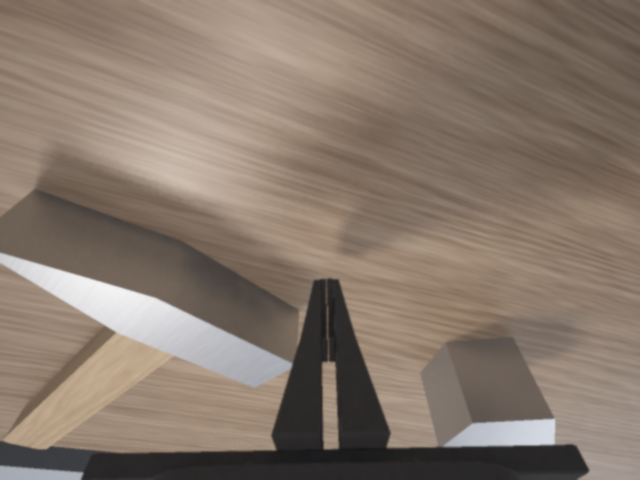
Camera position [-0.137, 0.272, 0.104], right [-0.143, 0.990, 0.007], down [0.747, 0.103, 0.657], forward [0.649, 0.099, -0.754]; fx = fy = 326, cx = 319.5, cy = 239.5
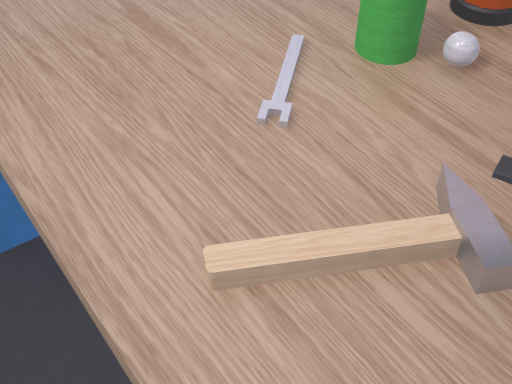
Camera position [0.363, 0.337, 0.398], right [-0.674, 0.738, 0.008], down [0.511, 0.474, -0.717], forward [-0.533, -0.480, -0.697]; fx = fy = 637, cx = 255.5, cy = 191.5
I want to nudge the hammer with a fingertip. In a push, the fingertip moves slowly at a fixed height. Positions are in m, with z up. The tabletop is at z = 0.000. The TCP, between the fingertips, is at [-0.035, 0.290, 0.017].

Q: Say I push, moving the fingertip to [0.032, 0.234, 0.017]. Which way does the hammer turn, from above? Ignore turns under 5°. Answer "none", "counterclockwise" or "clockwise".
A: clockwise

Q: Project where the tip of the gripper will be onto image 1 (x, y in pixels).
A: [200, 363]

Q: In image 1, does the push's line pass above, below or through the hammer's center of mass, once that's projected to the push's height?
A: Below it

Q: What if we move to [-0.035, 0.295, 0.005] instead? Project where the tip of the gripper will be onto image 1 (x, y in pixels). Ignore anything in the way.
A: [336, 270]
